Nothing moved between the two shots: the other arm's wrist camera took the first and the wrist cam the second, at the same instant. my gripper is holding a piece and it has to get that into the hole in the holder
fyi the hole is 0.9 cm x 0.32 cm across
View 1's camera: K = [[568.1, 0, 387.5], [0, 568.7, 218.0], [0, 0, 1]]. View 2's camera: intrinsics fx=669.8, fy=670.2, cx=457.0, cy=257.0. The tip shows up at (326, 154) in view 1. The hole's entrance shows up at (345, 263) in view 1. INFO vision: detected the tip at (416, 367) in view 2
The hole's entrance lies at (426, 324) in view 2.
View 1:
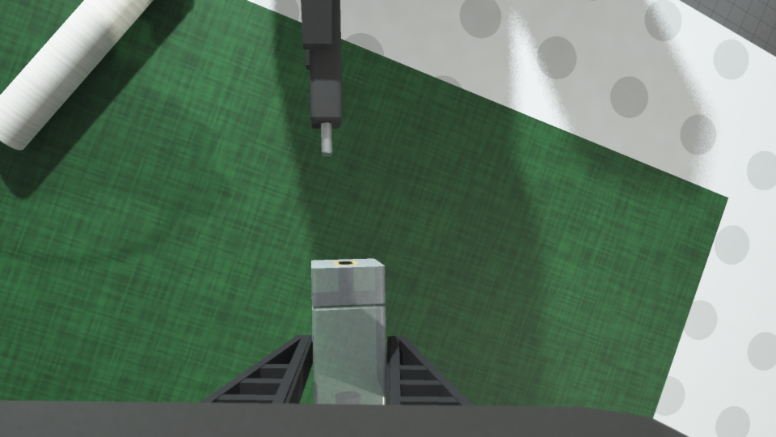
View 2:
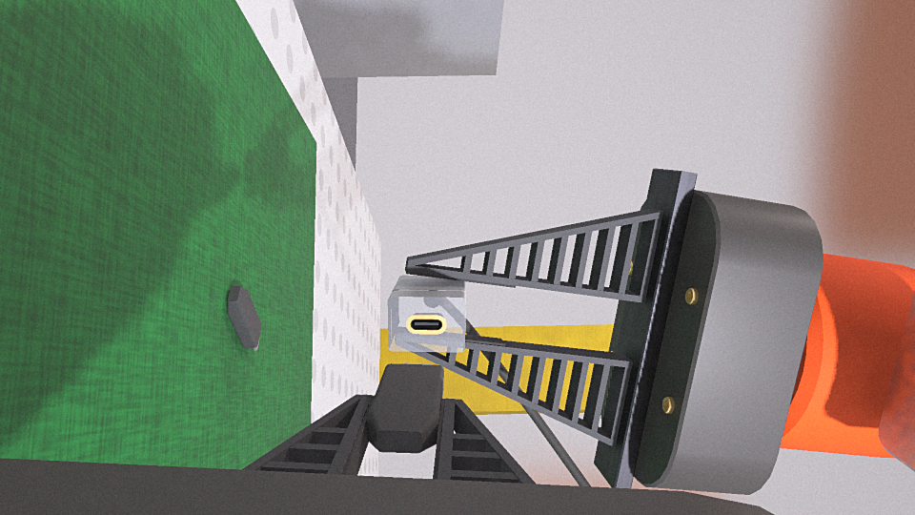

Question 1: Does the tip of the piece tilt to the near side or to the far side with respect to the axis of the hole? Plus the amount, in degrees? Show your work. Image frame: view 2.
If it were straight, the piece would be seen about 20° from end-on
It's seen about 20° from end-on
Its rear end leans 20 - 20 = 0°
Answer: 0 degrees

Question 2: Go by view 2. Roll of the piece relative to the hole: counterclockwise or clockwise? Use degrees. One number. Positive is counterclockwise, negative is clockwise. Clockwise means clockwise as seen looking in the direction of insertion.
-1

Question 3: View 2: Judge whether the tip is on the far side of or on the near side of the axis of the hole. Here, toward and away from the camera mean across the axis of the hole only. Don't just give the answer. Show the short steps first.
View 2: tip at (416, 367), hole at (426, 324)
View 1: tip at (326, 154), hole at (345, 263)
Let g be the gap along the axis, d the offset away from view 2's camera, and s the offset to the right in view 2
s ≈ 0.2 mm
In view 2 it looks 10.7 mm out along the axis: 0.28 g + 0.96 d = 10.7
In view 1 it looks 25.1 mm out along the axis: 1.0 g + 0.01 d - 0.08 s = 25.1
Solving: g = 25.1 mm, d = 3.8 mm
Answer: Far side

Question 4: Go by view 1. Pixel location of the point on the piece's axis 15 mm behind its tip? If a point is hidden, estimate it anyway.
(325, 89)

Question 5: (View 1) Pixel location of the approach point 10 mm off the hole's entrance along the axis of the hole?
(344, 219)

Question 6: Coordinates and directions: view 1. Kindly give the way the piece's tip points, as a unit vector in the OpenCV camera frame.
[0.02, 1.00, 0.01]

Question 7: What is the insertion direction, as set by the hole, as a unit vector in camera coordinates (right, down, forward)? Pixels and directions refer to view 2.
[0.02, -0.17, 0.98]

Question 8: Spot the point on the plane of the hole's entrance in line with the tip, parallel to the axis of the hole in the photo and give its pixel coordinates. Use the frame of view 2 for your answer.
(423, 337)

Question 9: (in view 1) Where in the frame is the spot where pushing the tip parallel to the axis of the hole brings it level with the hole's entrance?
(328, 263)

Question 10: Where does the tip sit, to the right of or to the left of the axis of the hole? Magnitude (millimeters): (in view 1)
3.9 mm left

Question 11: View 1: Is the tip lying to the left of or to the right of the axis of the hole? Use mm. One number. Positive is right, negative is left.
-3.9
